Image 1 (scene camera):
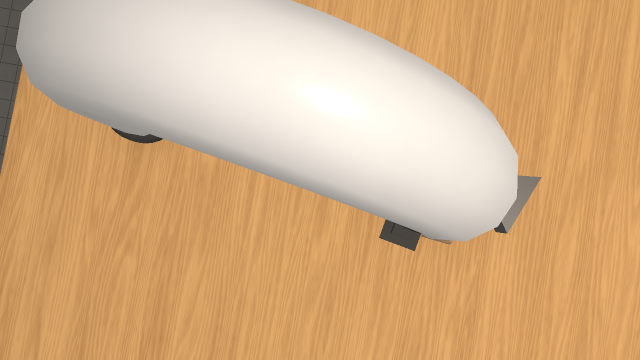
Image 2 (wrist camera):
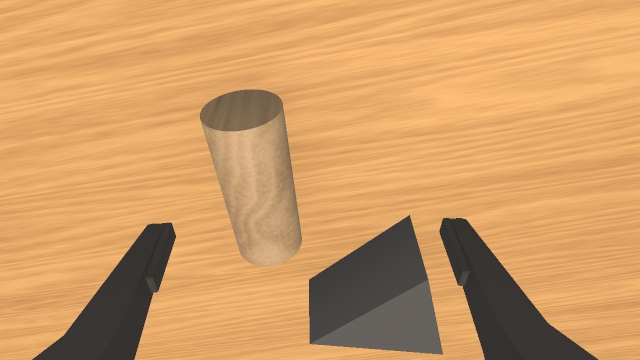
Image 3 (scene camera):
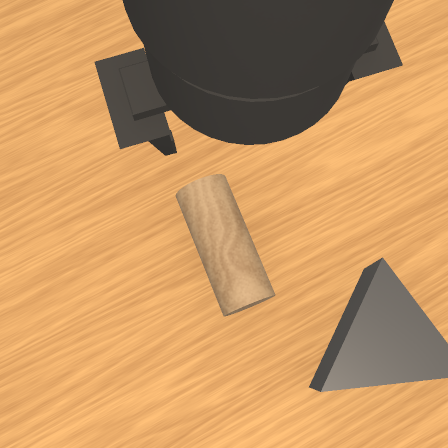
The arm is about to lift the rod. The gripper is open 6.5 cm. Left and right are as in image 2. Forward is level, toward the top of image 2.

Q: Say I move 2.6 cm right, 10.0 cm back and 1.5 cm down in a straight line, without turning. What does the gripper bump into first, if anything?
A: Nothing
